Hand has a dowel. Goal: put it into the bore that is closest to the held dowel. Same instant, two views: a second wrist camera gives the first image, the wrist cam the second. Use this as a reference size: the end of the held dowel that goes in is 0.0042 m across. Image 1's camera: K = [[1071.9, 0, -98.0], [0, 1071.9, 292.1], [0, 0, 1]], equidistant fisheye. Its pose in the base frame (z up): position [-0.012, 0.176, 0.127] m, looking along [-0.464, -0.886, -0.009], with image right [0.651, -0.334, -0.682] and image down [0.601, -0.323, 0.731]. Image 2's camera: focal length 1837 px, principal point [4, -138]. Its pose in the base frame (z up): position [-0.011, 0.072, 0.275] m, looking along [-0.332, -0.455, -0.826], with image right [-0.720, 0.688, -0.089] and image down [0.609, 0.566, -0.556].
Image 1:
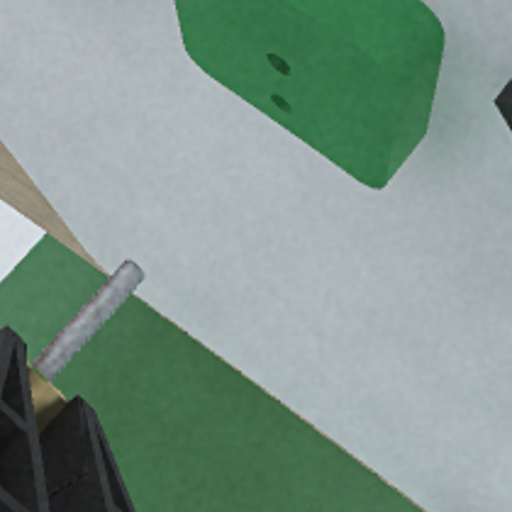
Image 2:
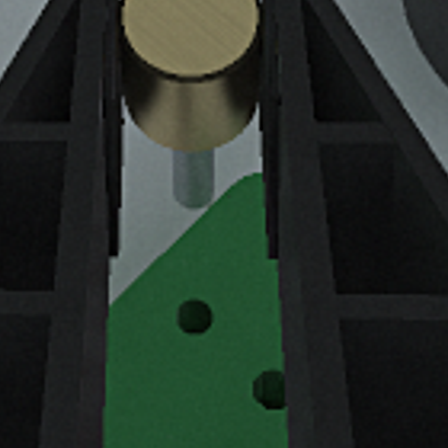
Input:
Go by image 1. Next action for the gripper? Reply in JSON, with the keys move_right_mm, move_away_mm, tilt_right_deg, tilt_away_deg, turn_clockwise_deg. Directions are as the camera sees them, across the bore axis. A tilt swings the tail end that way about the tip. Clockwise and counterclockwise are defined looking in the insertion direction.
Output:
{"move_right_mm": 0.0, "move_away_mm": 0.1, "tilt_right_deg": 0, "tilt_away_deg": 0, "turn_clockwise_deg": 0}
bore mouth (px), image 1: [281, 103]
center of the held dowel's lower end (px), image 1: [137, 266]
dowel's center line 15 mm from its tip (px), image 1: [73, 337]
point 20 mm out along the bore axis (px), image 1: [205, 190]
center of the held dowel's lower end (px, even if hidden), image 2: [193, 192]
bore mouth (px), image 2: [194, 317]
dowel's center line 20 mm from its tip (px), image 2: [191, 106]
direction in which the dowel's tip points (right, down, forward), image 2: [0.09, 0.56, 0.83]
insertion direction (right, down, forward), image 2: [0.09, 0.56, 0.83]
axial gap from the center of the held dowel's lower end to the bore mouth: 37 mm
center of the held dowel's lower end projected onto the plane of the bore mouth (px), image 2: [194, 317]
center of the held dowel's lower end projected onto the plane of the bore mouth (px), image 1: [281, 103]
